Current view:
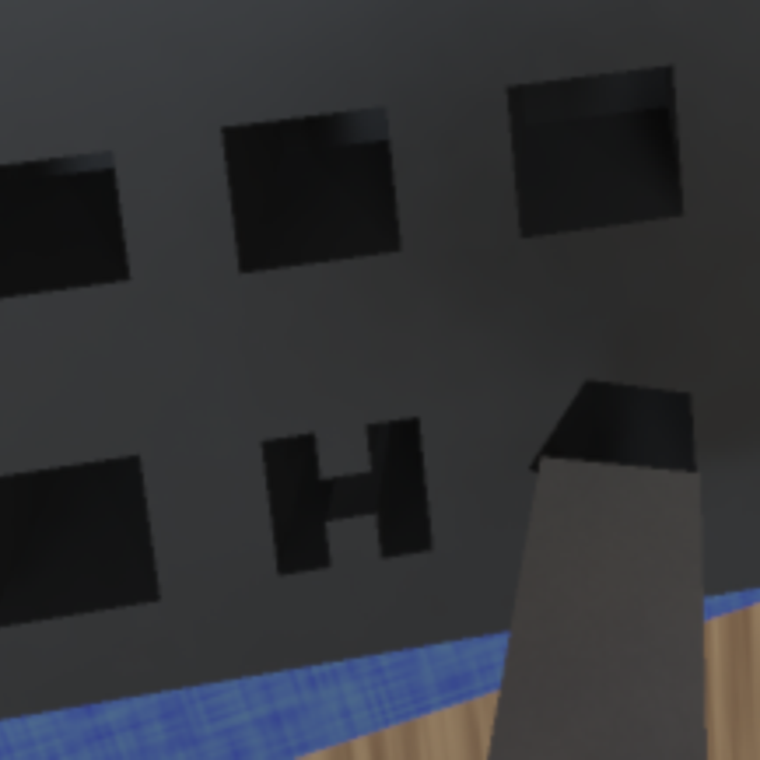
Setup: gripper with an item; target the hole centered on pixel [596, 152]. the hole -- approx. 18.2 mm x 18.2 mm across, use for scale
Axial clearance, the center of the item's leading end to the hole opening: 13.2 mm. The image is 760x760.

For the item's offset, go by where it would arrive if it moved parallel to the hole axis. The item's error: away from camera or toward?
Away from the camera.
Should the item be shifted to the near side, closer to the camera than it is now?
Yes
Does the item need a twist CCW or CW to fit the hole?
It needs an 8° twist CCW.
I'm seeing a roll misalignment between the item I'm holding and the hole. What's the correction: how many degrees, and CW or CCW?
8° CCW
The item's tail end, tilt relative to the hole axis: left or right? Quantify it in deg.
Left, 6°
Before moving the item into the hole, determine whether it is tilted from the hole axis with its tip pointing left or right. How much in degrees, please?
Right, 6°
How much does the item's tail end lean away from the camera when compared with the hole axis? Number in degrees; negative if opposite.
-18
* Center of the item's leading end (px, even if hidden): (615, 552)
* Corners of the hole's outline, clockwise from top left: (506, 86), (673, 64), (684, 215), (520, 239)
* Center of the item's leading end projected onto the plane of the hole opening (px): (609, 410)
